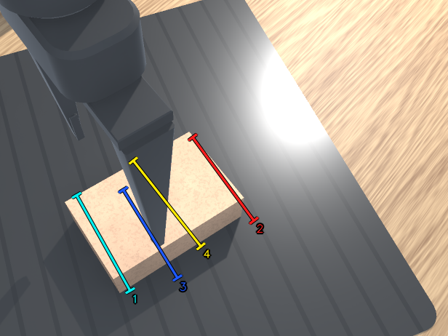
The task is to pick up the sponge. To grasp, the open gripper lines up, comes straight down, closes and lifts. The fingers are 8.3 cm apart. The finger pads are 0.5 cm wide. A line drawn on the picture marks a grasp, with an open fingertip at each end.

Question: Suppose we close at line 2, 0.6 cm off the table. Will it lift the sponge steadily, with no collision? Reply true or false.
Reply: false
